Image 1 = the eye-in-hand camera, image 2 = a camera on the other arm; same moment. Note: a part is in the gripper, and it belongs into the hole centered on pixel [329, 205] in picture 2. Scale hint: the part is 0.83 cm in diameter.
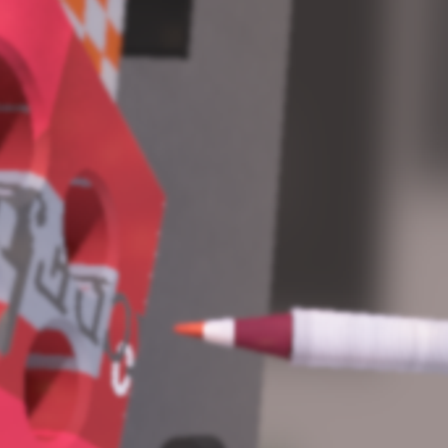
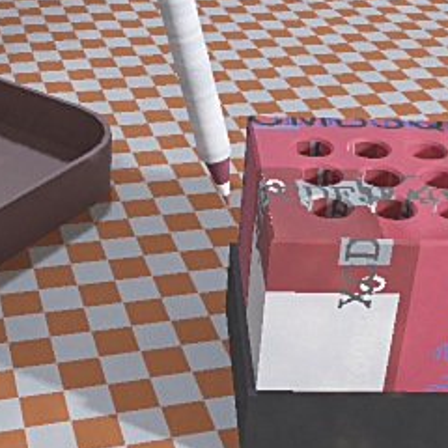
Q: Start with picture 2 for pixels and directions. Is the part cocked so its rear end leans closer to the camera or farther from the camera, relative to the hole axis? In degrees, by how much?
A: 8° closer
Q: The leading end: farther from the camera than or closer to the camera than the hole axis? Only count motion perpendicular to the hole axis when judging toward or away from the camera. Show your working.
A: Picture 2: leading end at [228, 205], hole at [329, 205]
Picture 1: leading end at [174, 329], hole at [93, 235]
Let g be the gap along the axis, d the offset away from picture 2's camera, and s the offset to the right in picture 2
s ≈ -26.5 mm
In picture 2 it looks -3.2 mm out along the axis: 0.87 g + 0.5 d + 0.03 s = -3.2
In picture 1 it looks 10.4 mm out along the axis: 0.91 g - 0.27 d - 0.33 s = 10.4
Solving: g = 0.3 mm, d = -5.3 mm
Answer: closer
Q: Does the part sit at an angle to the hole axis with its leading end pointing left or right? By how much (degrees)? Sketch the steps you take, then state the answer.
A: Leading end at [228, 205]
50 mm back along its center line: [186, 39]
If it were straight, that would be at [241, 25]
The difference has a component of 52.0 px left
At about 4.2 px/mm, that's 52.0 / 4.2 = 12.4 mm
Its rear end leans asin(12.4 / 50) = 14° that way, so its leading end points right
Answer: 14° right
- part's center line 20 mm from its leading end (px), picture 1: [311, 338]
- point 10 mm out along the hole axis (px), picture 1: [184, 239]
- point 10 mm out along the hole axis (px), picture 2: [333, 172]
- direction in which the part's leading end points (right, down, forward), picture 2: [0.21, 0.79, 0.58]
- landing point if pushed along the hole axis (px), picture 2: [228, 206]
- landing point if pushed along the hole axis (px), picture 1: [173, 329]
